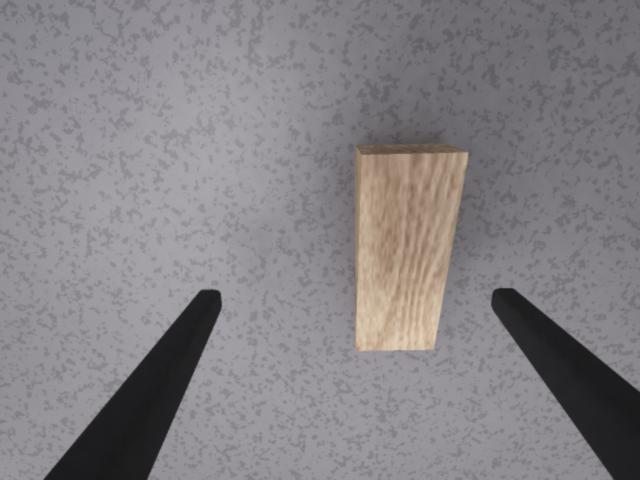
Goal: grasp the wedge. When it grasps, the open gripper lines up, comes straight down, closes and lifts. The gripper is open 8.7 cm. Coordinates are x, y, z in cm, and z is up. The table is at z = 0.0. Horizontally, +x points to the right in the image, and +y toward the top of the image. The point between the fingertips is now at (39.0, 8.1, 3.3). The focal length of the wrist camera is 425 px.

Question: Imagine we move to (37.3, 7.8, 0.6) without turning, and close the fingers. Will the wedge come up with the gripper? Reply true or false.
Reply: false

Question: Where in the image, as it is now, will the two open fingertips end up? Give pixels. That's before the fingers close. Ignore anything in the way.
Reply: (192, 275) and (418, 273)

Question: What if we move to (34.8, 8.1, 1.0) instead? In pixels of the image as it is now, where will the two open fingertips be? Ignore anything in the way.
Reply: (121, 271) and (354, 270)

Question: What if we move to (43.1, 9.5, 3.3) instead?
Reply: (348, 260) and (629, 259)
